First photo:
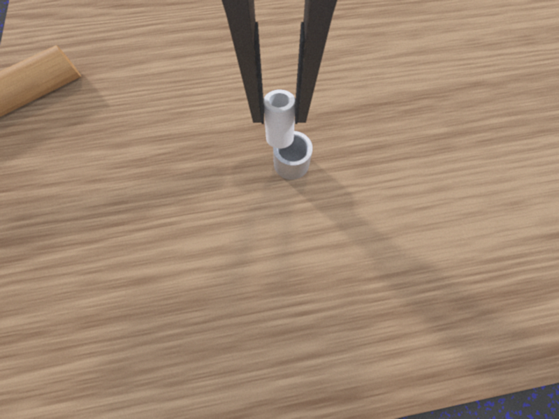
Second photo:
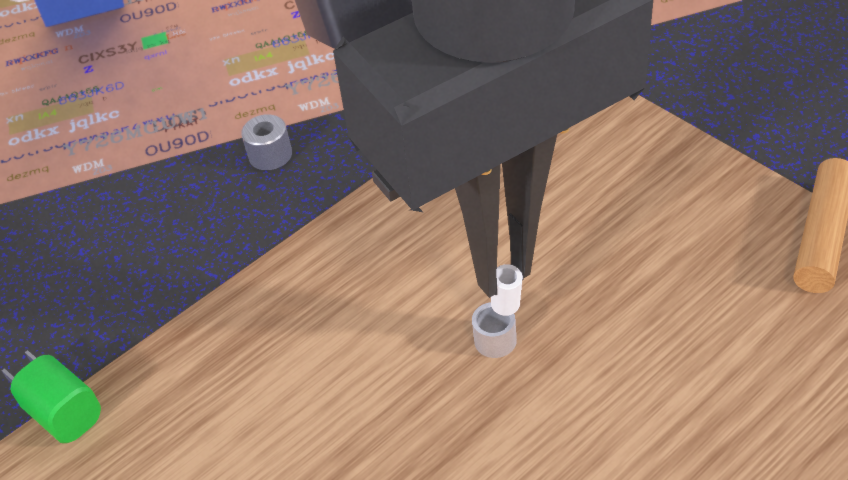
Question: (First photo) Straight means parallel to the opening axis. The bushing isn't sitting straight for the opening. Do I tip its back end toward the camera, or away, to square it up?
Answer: Toward

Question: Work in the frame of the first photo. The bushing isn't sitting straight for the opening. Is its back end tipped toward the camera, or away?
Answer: Away

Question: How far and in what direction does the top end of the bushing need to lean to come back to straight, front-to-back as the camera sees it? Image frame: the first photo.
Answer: 8.4° toward the camera

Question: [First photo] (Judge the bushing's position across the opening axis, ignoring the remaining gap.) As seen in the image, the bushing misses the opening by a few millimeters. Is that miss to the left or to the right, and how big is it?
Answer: To the left, 6.3 mm

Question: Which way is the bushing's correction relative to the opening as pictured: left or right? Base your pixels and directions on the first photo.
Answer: Right
